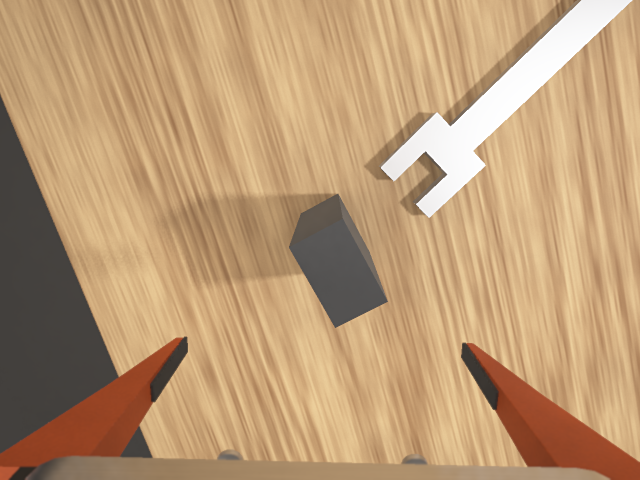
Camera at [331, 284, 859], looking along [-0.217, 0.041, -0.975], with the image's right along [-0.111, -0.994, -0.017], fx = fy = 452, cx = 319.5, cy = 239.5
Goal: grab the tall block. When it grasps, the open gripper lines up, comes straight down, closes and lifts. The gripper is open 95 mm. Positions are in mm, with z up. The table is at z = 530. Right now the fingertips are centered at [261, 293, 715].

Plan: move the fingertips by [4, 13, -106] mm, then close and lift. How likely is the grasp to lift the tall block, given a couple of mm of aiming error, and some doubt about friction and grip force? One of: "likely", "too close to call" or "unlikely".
likely
